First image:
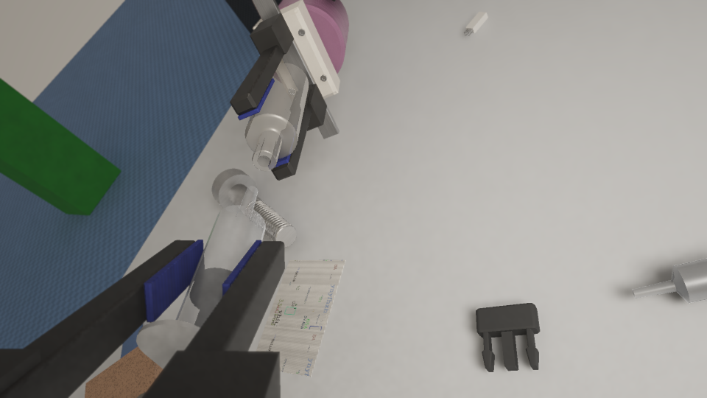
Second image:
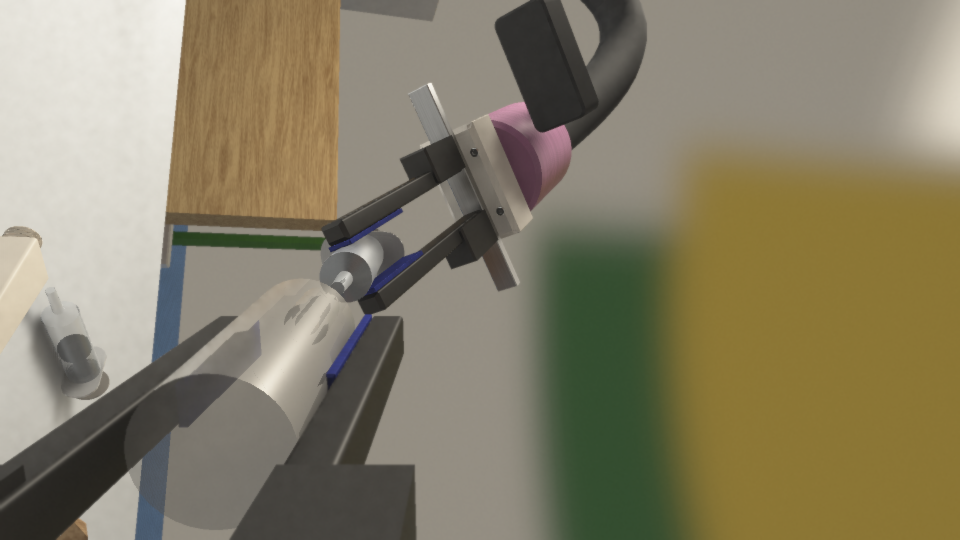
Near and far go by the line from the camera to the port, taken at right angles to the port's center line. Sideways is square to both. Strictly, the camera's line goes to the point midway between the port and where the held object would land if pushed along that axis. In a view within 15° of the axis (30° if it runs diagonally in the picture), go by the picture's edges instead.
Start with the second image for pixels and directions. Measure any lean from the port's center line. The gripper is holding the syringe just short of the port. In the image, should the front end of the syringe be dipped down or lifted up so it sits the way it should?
down

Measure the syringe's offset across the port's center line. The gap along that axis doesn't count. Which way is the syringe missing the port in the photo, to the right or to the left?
It's missing it to the right.

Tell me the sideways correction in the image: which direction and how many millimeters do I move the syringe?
Left, 1.2 mm
